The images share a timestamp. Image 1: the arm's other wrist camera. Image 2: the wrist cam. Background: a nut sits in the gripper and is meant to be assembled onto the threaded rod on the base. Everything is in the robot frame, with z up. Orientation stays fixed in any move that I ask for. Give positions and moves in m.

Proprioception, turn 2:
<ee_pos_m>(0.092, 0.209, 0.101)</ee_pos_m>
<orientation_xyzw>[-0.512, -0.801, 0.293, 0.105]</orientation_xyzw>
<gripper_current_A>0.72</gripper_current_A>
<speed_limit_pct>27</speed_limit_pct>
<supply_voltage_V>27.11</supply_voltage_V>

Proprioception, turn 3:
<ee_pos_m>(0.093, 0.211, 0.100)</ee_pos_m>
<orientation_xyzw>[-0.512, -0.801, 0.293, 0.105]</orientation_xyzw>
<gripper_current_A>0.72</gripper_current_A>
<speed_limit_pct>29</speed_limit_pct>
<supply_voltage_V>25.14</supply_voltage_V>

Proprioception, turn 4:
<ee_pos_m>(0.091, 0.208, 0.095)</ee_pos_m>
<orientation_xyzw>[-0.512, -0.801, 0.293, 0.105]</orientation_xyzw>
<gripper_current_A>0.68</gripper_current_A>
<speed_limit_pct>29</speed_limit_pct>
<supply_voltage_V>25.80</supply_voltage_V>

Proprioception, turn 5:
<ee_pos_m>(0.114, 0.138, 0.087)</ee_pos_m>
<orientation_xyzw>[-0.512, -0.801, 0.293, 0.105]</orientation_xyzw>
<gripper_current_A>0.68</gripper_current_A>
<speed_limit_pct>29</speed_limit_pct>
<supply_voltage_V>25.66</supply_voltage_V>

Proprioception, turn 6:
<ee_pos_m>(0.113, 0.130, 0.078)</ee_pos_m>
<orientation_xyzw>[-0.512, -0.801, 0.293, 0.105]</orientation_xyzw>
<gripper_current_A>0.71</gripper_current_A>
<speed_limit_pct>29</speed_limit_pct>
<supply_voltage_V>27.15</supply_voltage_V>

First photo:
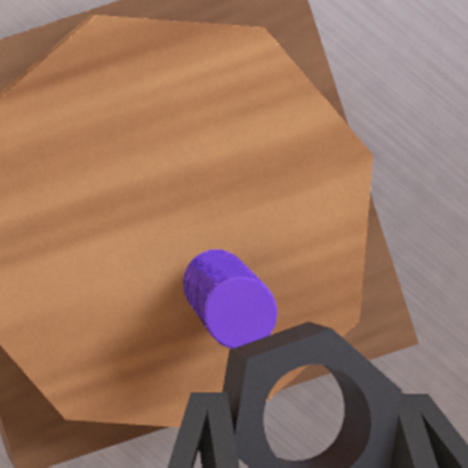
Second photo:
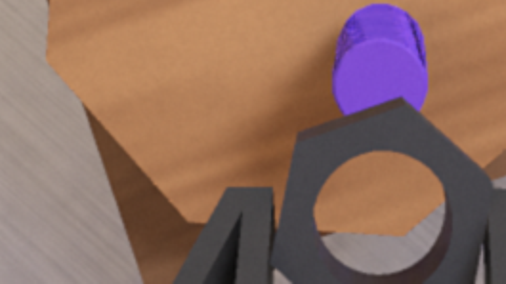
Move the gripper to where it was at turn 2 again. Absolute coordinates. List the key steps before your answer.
Now at (0.113, 0.130, 0.078)
Move by (-0.021, 0.079, 0.023)
x: 0.113 - 0.021 = 0.092
y: 0.130 + 0.079 = 0.209
z: 0.078 + 0.023 = 0.101
Final answer: (0.092, 0.209, 0.101)
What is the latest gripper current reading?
0.71 A
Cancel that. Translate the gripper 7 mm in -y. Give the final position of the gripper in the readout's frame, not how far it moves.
(0.113, 0.123, 0.078)
